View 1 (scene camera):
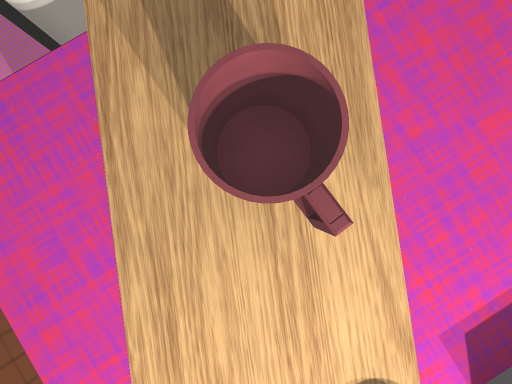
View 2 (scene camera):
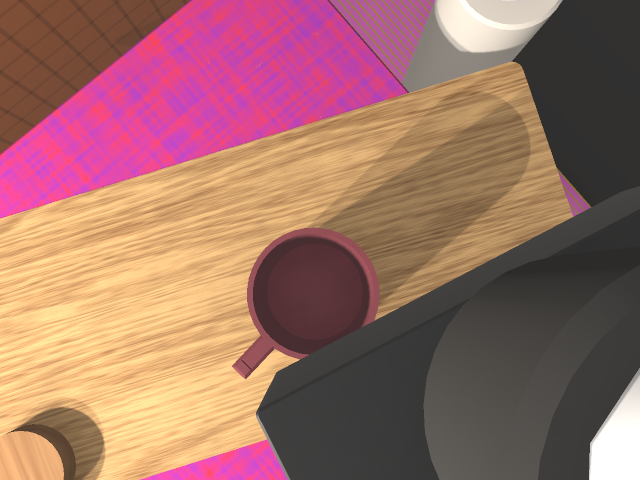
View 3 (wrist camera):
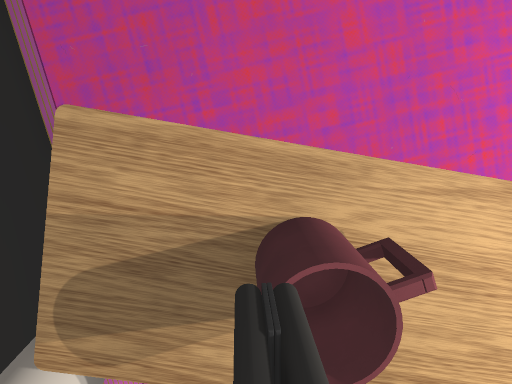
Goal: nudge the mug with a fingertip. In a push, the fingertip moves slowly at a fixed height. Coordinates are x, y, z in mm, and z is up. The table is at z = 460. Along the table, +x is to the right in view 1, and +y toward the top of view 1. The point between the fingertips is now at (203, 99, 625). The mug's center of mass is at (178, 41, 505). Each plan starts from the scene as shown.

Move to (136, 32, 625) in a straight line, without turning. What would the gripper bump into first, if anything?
Nothing

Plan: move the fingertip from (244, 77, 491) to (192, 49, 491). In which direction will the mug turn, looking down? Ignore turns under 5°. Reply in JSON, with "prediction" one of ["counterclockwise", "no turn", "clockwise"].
{"prediction": "no turn"}
